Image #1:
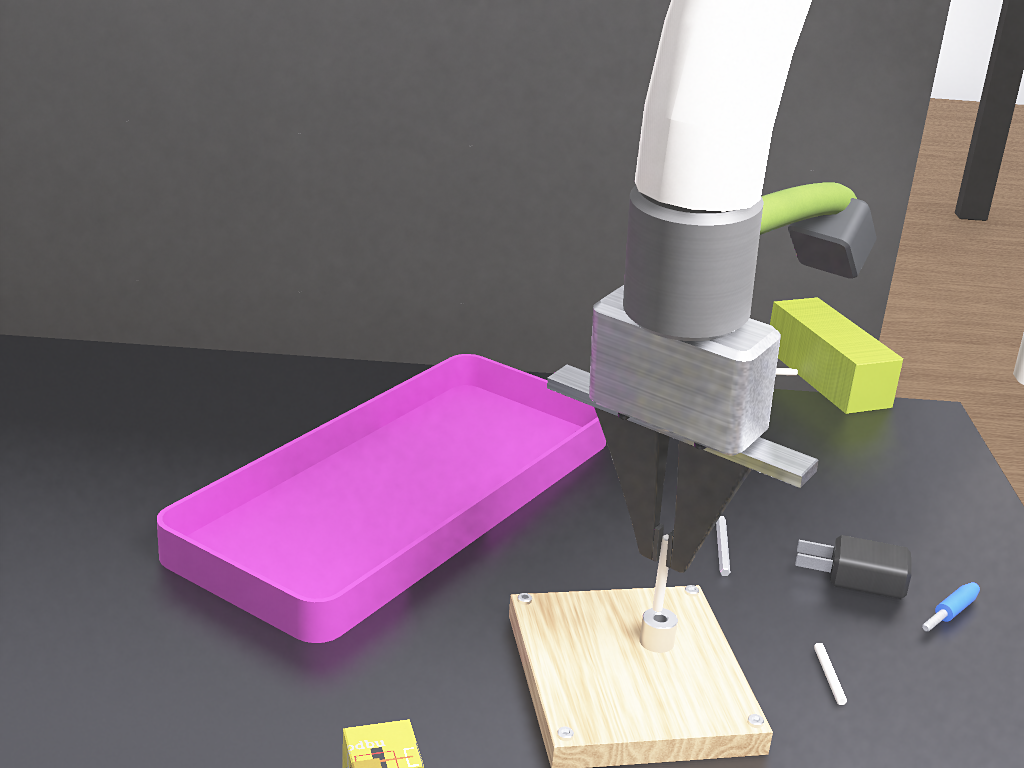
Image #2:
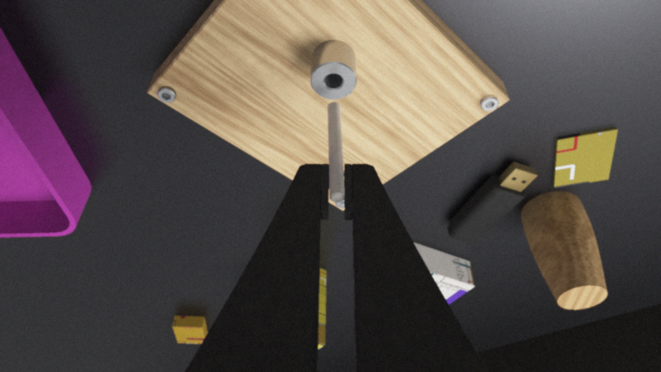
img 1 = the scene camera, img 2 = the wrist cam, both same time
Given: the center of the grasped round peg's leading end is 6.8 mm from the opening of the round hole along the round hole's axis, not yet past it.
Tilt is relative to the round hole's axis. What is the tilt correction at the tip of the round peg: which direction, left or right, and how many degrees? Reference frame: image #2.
Right, 1.6°
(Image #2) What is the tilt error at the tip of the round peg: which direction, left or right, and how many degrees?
Left, 1.6°
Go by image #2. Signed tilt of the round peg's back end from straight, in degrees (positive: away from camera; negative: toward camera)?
+2.9°
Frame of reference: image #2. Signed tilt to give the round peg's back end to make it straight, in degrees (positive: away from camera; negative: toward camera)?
-2.9°
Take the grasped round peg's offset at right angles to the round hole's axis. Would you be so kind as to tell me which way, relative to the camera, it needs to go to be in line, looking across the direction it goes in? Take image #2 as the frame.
Toward the camera
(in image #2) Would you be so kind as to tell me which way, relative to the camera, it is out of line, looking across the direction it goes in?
Away from the camera
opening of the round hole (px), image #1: x=660, y=617
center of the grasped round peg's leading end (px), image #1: x=657, y=609
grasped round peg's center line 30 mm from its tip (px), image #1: x=665, y=552
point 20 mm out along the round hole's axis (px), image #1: x=665, y=579
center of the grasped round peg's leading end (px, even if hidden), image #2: x=333, y=105
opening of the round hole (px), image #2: x=333, y=82
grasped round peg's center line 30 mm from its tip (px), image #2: x=336, y=176
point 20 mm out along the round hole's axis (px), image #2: x=333, y=122
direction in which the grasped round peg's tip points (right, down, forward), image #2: [-0.03, -0.77, 0.63]
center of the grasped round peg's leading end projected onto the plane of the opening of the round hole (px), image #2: x=334, y=92
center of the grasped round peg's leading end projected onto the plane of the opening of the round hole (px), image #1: x=655, y=622
